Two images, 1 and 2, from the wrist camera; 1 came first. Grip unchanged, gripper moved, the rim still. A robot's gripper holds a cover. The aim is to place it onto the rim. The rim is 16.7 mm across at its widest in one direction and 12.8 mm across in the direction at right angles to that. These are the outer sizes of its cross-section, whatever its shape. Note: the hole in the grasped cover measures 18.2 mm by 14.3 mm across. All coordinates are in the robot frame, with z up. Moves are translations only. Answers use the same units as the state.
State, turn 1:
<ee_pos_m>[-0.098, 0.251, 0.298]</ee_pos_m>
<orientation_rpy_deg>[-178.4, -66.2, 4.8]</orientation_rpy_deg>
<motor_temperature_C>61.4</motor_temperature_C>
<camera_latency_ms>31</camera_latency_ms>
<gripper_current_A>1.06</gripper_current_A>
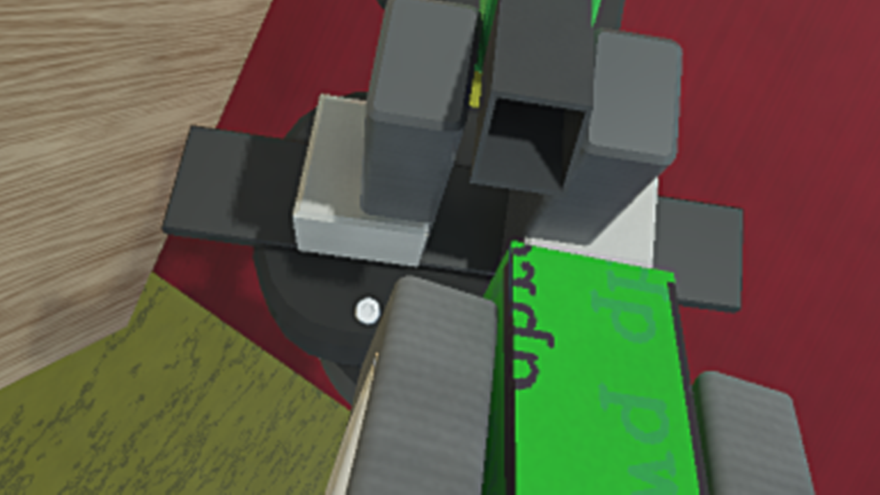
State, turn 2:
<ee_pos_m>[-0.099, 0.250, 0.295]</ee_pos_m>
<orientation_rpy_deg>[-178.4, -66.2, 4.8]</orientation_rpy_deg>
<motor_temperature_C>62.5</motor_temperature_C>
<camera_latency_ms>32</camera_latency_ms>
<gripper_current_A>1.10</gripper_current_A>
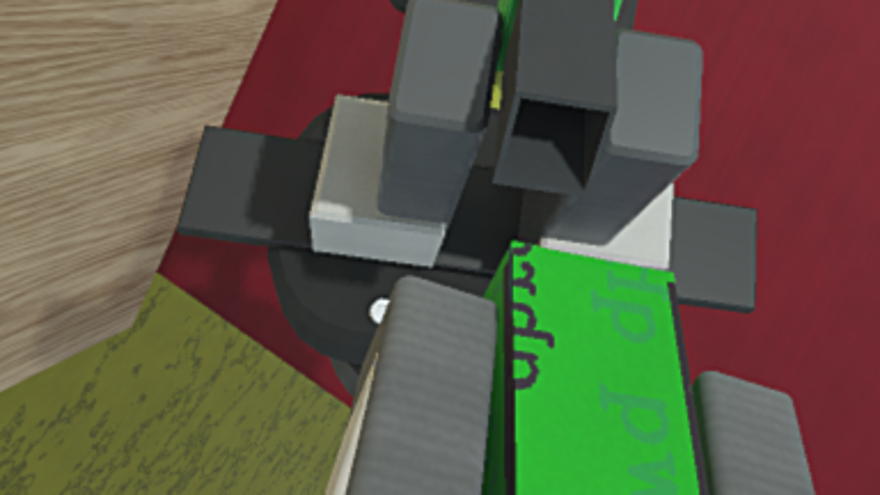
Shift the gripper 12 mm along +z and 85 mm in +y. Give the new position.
[-0.099, 0.335, 0.307]

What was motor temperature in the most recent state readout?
62.5 C

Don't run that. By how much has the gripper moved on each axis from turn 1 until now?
[-0.001, -0.001, -0.003]

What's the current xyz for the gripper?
[-0.099, 0.250, 0.295]
